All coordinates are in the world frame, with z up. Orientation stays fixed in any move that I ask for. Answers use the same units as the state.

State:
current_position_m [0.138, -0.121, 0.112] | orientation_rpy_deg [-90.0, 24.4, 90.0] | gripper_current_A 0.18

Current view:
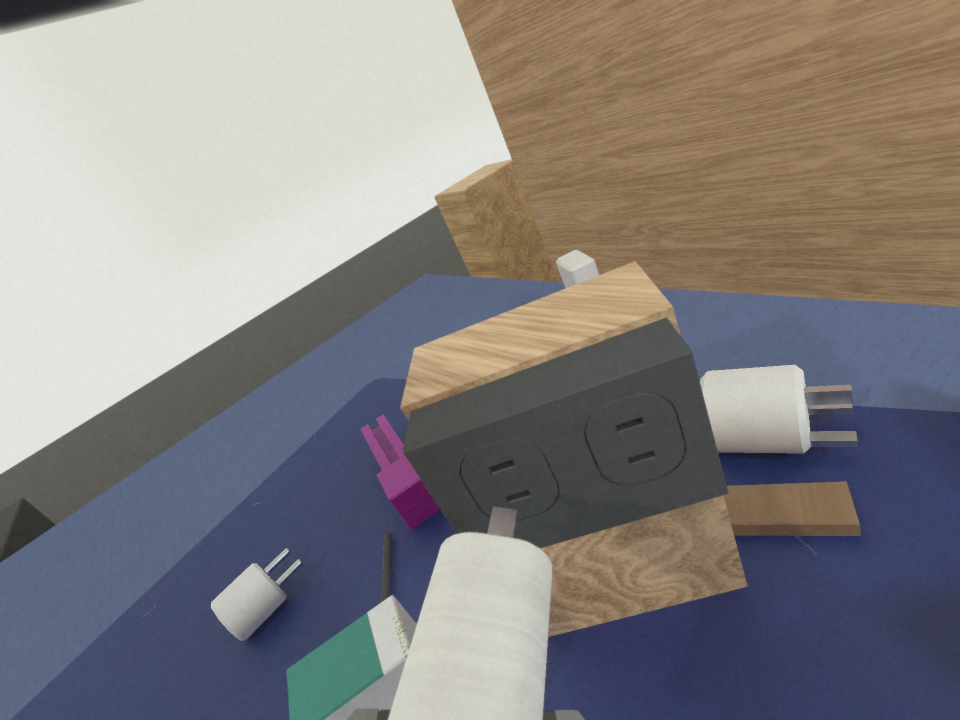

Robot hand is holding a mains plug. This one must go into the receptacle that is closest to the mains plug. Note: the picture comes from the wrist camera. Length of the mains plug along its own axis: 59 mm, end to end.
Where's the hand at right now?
[0.138, -0.121, 0.112]

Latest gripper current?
0.18 A
